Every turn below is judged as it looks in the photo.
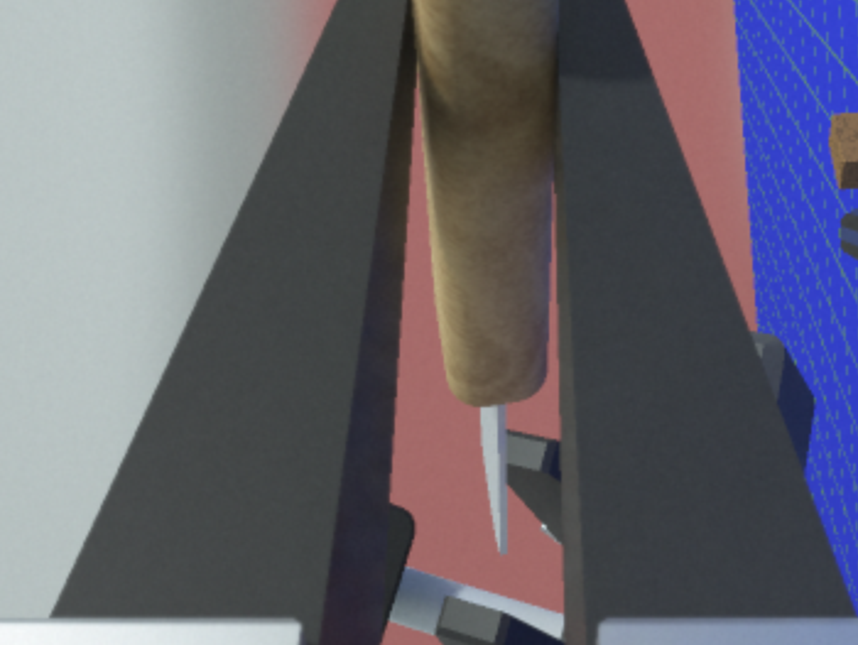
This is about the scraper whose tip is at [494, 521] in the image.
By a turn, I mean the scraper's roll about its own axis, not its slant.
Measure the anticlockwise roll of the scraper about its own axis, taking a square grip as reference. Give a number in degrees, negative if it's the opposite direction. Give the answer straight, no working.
10
